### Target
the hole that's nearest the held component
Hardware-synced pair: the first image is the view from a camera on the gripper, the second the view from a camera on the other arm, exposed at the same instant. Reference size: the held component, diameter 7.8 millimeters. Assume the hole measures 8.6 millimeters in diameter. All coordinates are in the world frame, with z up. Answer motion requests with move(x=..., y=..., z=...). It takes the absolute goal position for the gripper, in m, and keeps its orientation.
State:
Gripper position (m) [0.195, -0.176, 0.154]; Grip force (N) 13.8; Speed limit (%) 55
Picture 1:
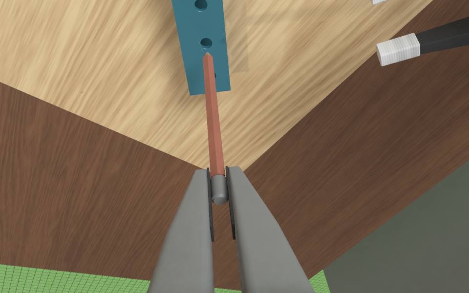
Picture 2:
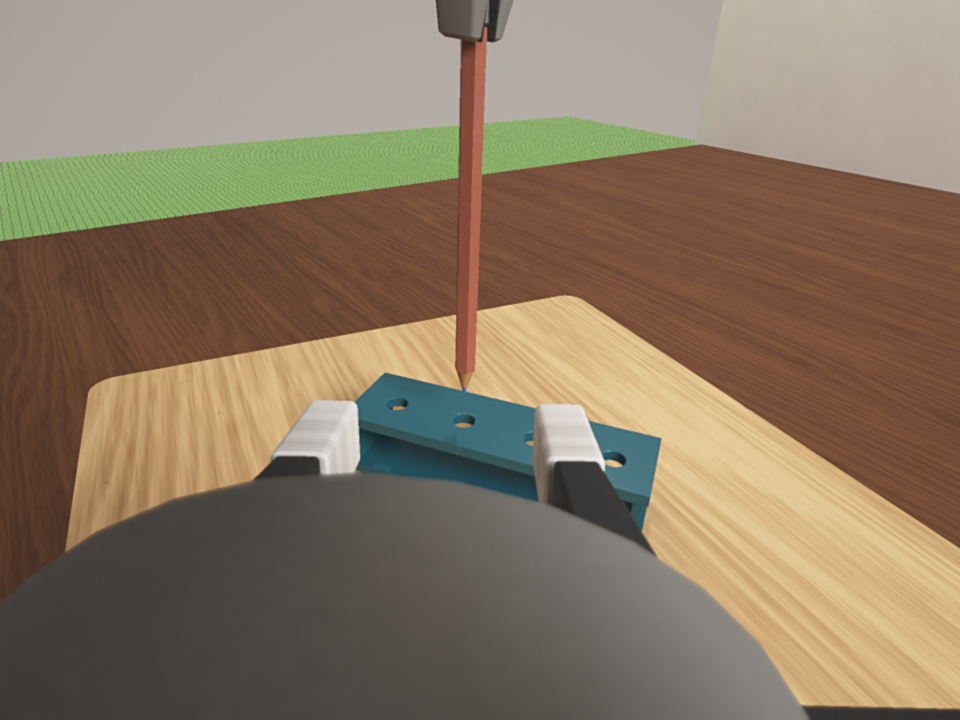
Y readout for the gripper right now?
-0.176 m
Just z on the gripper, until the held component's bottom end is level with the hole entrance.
move(x=0.195, y=-0.176, z=0.141)
